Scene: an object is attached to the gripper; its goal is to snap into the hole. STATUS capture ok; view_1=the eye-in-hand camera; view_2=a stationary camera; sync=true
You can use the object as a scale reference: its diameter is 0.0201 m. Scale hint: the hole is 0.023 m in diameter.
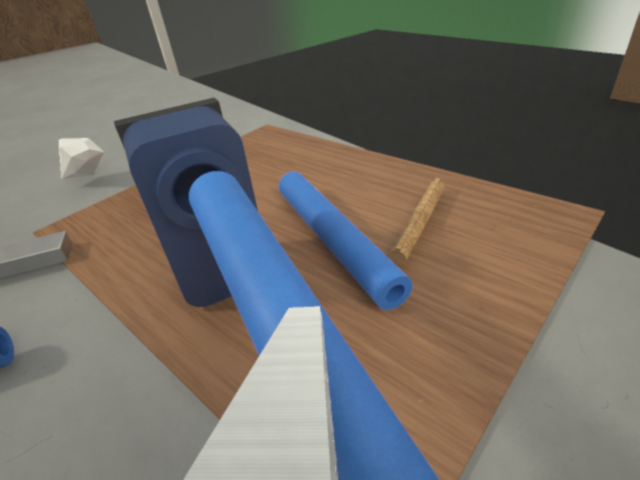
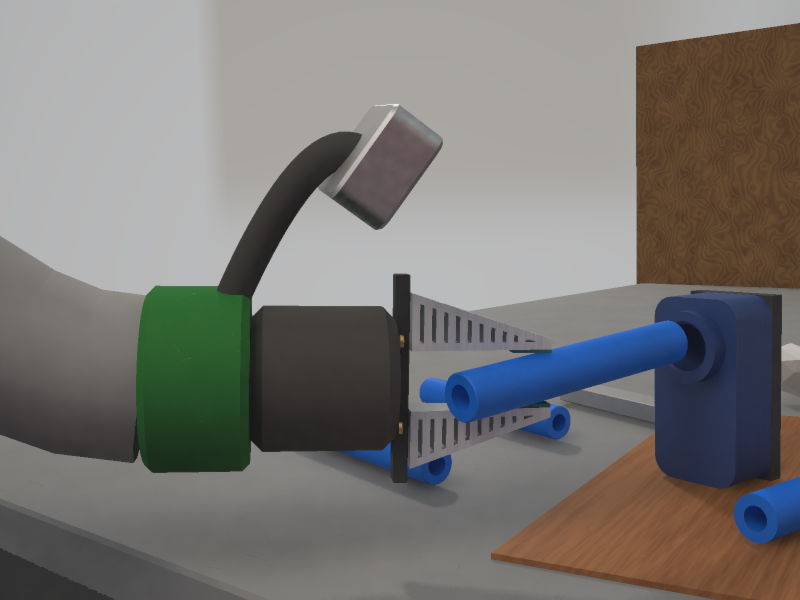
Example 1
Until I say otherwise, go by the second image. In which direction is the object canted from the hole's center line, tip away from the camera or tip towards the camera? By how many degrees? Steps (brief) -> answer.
If it were straight, the object would be seen about 38° from end-on
It's seen about 39° from end-on
Its rear end leans 39 - 38 = 1° away from the camera, so its tip points towards the camera
Answer: 1° towards
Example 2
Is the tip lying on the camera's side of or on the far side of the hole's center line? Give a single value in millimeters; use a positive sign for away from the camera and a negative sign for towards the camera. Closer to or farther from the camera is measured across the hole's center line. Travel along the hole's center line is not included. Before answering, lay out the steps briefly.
The second image: tip at (669, 341), hole at (683, 347)
The first image: tip at (215, 194), hole at (202, 192)
Let g be the gap along the axis, d the offset away from the second image's camera, and s the offset downward in the second image
s ≈ -3.9 mm
In the second image it looks 5.5 mm out along the axis: 0.61 g + 0.8 d + 0.01 s = 5.5
In the first image it looks 3.7 mm across the axis (right is positive): -1.0 d + 0.05 s = 3.7
Solving: g = 14.2 mm, d = -3.9 mm
Answer: -3.9
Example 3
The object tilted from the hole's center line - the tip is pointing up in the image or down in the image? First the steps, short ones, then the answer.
Tip at (669, 341)
50 mm back along its center line: (598, 360)
If it were straight, that would be at (598, 353)
The difference has a component of 7.2 px down in the image
At about 2.28 px/mm, that's 7.2 / 2.28 = 3.2 mm
Its rear end leans asin(3.2 / 50) = 4° that way, so its tip points up in the image
Answer: up
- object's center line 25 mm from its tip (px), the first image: (234, 229)
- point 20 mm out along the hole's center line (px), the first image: (214, 213)
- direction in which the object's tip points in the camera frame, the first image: [-0.45, -0.55, 0.70]
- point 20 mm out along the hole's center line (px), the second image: (657, 352)
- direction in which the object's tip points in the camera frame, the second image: [0.79, -0.14, 0.59]
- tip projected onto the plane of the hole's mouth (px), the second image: (688, 338)
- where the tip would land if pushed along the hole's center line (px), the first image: (206, 180)
